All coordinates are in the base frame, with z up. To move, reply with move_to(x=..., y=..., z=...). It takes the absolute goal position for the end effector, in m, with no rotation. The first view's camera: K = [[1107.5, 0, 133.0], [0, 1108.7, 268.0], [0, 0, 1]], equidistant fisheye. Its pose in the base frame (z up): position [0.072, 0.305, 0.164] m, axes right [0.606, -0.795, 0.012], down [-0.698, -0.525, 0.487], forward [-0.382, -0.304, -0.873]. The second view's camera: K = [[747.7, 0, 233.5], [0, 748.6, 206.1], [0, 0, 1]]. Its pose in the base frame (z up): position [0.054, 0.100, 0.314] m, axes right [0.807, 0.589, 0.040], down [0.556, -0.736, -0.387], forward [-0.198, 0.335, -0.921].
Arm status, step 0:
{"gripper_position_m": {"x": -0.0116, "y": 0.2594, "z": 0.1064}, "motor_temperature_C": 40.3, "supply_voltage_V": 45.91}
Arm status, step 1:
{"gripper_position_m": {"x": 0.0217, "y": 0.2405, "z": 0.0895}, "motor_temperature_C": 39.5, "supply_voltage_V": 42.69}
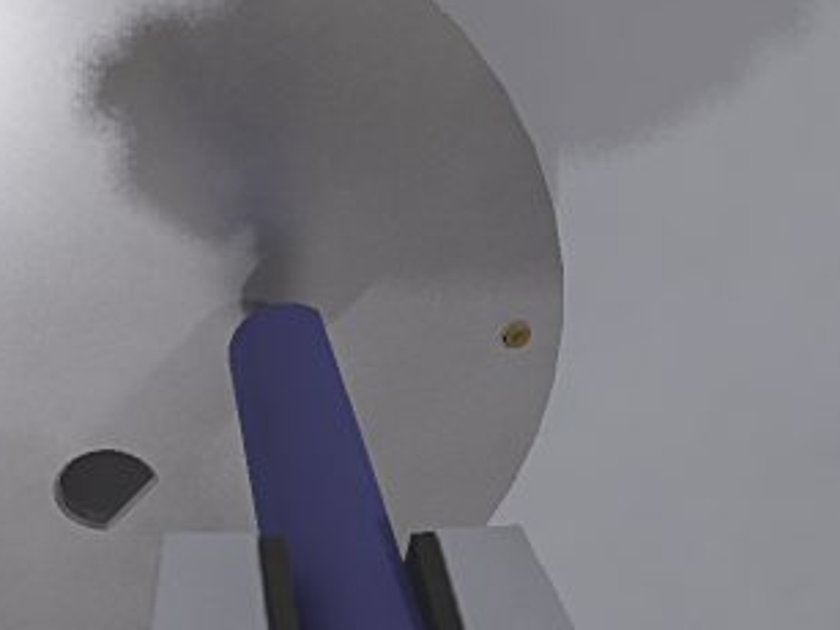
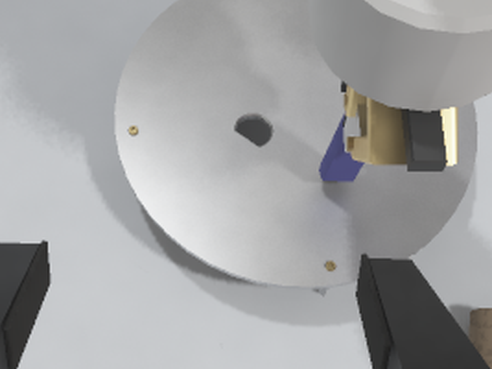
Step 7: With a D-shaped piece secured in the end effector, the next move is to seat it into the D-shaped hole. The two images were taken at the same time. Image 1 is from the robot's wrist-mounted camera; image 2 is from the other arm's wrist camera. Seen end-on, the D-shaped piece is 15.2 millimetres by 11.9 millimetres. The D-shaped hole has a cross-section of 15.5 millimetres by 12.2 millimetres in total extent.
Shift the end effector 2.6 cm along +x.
move_to(x=0.0477, y=0.2405, z=0.0895)
